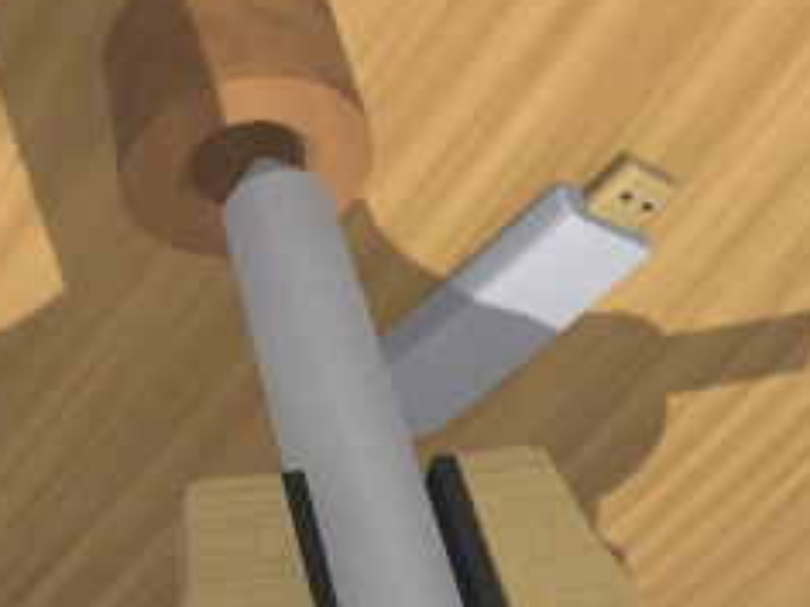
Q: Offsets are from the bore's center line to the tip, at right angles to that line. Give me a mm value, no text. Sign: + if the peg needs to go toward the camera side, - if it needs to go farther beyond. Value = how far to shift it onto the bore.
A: -3.7
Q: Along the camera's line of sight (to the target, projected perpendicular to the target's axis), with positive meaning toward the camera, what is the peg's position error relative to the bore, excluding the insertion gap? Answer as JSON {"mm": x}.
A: {"mm": 3.7}
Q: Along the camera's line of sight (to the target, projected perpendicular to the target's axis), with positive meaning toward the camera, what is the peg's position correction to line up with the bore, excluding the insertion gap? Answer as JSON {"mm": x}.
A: {"mm": -3.7}
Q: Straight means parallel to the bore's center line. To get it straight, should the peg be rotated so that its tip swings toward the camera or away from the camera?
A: Toward the camera
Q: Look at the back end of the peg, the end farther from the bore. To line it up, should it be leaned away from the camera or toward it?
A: Away
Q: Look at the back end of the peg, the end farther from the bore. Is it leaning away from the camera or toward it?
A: Toward it
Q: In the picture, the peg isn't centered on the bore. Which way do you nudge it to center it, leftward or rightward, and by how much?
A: Leftward, 1.3 mm
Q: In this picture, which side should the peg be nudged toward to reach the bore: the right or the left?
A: It should be nudged toward the left.
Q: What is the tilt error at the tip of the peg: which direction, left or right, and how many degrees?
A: Left, 2°
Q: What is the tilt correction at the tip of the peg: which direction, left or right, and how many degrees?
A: Right, 2°
